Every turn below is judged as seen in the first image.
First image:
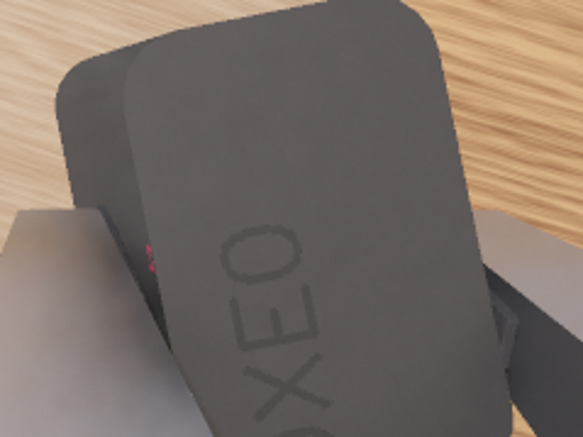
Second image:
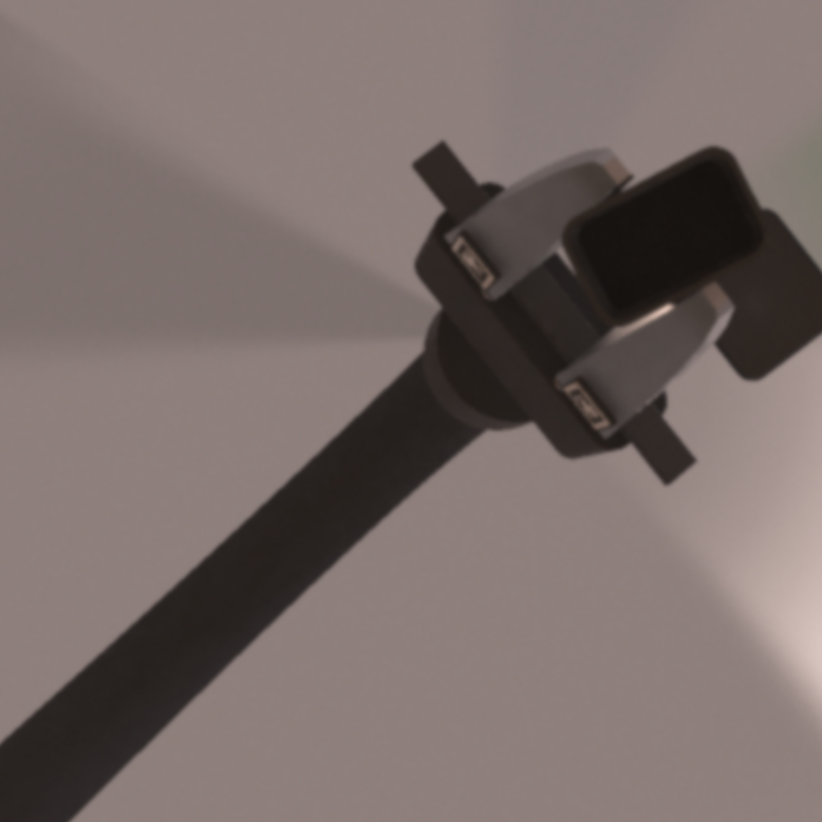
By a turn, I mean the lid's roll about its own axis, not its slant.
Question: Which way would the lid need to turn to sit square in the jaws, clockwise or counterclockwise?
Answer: Clockwise

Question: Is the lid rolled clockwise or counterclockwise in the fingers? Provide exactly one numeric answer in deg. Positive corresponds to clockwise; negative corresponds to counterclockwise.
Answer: -11.0
